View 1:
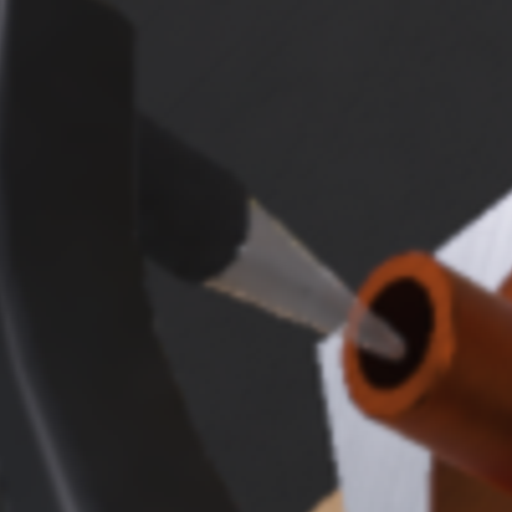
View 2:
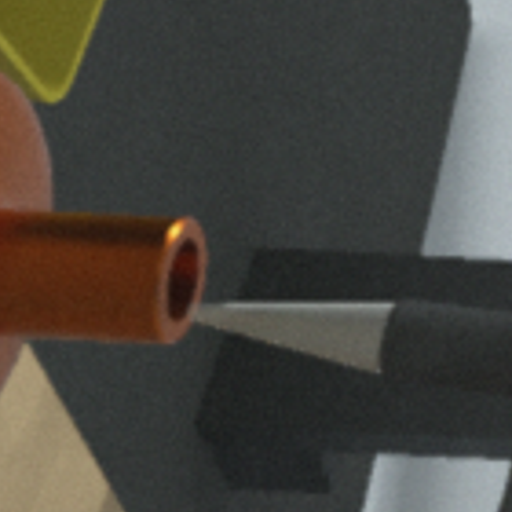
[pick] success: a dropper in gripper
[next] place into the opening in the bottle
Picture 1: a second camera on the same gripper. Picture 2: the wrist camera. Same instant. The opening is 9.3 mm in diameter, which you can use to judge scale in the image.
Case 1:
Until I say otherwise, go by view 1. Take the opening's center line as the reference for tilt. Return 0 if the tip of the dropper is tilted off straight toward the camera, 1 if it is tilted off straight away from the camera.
1
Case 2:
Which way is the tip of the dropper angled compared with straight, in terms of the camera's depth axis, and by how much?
Away from the camera, 5°
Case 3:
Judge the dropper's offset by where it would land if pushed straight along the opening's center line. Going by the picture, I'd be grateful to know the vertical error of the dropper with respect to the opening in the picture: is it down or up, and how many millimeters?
Down, 1.1 mm
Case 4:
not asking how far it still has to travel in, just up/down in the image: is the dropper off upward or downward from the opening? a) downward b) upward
a
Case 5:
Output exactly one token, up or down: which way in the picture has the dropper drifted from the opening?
down
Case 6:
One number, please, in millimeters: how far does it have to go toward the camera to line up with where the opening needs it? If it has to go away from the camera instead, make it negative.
-3.2 mm
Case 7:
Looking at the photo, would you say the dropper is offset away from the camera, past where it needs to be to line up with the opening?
No
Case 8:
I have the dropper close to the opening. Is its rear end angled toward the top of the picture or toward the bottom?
Top
